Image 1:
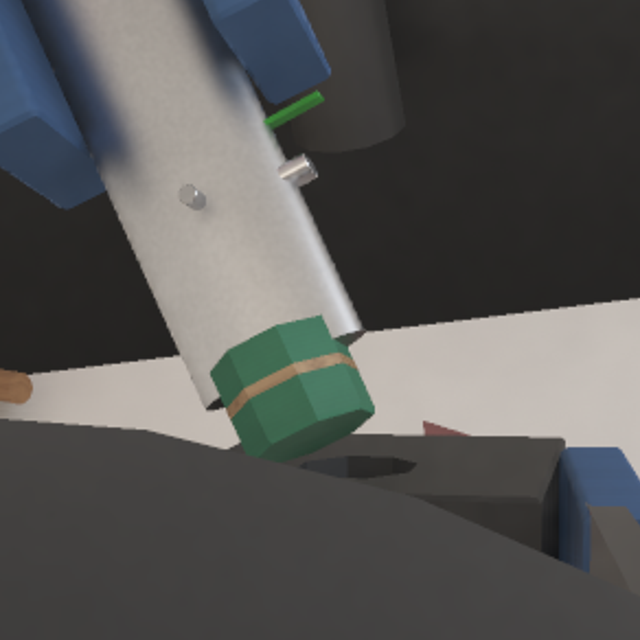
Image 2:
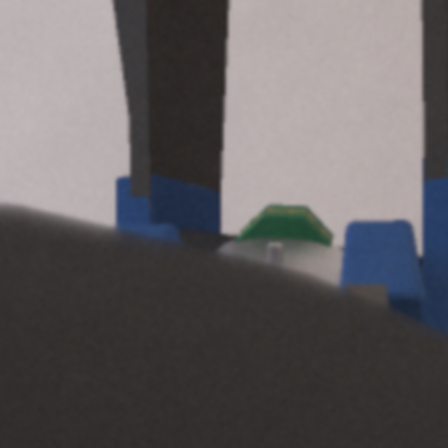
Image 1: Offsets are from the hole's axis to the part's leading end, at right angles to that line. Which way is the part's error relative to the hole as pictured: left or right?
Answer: Left
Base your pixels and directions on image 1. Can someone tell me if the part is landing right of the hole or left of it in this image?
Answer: It's landing left of it.
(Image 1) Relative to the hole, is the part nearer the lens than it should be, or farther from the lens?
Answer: Nearer
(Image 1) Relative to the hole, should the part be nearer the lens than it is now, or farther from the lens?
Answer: Farther
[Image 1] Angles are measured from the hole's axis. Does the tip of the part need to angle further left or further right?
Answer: Further left
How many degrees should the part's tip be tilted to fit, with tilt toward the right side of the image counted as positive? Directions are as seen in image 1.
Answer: -22°
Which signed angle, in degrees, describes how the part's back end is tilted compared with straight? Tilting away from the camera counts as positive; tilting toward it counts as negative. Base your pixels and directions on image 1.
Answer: +22°
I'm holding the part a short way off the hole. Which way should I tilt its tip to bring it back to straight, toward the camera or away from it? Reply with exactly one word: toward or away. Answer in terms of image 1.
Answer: away
